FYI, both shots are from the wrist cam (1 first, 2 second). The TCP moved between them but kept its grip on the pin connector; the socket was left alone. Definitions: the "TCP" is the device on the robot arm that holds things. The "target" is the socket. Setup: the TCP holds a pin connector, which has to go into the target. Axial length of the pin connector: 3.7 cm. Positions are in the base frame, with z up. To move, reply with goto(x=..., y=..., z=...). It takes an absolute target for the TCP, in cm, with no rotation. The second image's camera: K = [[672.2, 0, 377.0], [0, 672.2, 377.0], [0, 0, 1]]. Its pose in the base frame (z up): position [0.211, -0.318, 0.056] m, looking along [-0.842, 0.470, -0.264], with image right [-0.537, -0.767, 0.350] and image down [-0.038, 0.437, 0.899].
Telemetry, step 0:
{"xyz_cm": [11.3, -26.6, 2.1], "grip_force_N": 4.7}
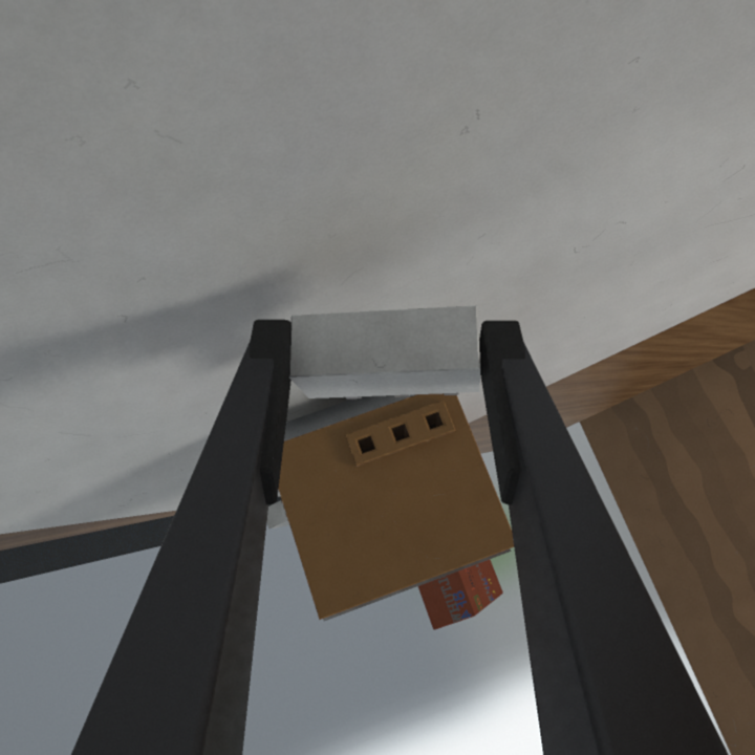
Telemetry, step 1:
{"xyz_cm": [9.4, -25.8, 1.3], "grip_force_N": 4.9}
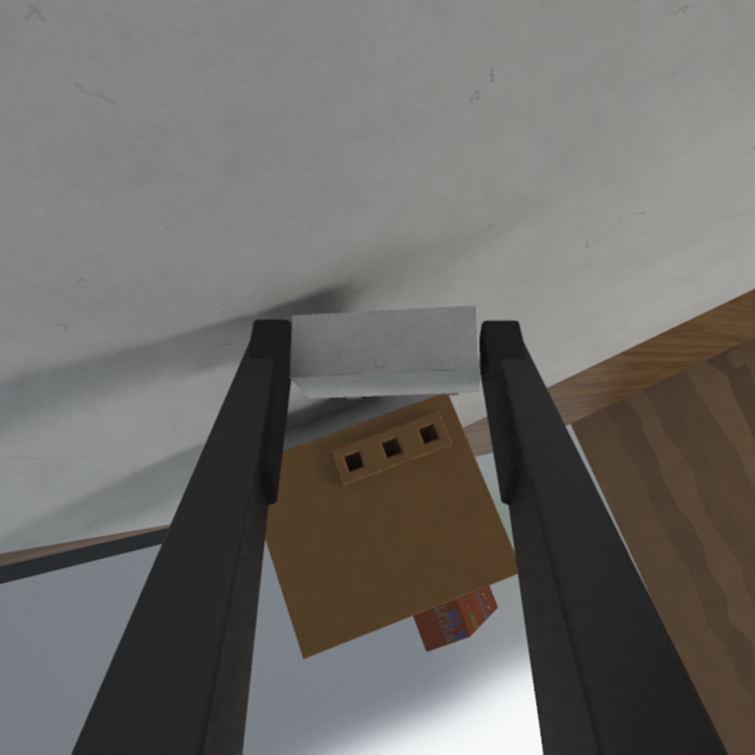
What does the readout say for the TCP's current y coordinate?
-25.8
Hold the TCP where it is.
goto(x=9.4, y=-25.8, z=1.3)
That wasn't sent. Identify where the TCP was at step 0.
[11.3, -26.6, 2.1]
